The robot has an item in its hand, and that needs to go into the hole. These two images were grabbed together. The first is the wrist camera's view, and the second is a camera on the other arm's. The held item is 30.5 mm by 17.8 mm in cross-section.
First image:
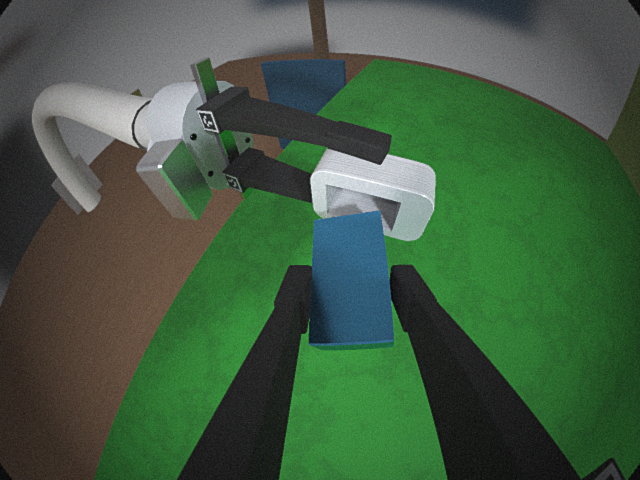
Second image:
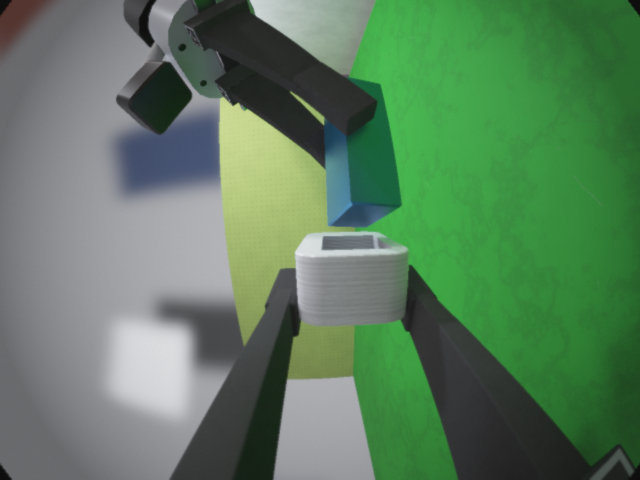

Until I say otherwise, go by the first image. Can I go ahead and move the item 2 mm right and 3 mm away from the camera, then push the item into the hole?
No. That move goes the wrong way. Tilt the item's back end 18 degrees left and 3 degrees away from the camera, pivoting on its tip. Roll it 14 degrees clockwise, as seen from its back end. Shift the item 2 mm right and 3 mm toward the camera. Then slide it straight in.
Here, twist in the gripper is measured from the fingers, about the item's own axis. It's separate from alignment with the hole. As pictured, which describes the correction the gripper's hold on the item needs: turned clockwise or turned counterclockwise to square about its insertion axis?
It needs to be turned clockwise.
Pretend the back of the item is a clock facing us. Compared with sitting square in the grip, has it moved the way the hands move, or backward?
It has moved backward, 14°.
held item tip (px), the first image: (350, 225)
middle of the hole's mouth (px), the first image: (360, 209)
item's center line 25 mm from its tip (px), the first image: (352, 272)
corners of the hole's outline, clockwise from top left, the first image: (325, 184), (401, 202), (391, 231), (326, 214)
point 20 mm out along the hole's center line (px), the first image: (349, 242)
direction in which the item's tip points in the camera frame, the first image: [0.03, -0.84, 0.54]
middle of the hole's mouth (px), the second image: (352, 241)
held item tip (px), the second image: (360, 218)
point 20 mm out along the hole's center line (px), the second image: (350, 188)
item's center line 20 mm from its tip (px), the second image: (356, 169)
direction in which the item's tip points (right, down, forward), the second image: [0.02, 0.98, -0.18]
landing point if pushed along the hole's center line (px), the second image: (360, 242)
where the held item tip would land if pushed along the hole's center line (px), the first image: (354, 211)
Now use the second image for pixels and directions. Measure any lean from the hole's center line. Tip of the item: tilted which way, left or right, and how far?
2° to the right
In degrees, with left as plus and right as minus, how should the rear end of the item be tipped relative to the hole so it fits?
-2°
